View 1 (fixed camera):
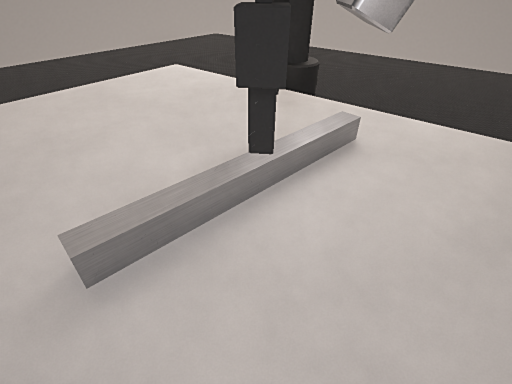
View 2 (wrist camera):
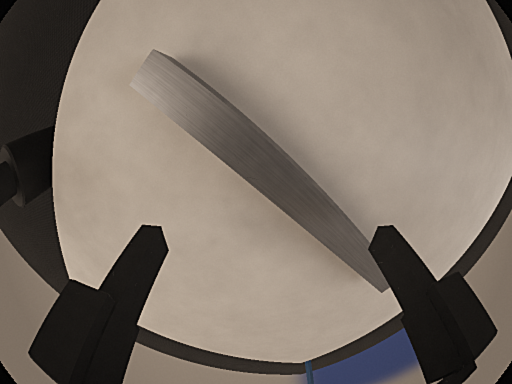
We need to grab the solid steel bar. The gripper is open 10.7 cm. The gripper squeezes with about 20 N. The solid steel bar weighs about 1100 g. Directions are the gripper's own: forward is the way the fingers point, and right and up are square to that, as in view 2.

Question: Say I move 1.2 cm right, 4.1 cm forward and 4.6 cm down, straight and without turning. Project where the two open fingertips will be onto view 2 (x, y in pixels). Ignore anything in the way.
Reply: (213, 249) and (342, 247)

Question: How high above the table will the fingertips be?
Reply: 0.3 cm

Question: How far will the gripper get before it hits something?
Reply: About 3.1 cm
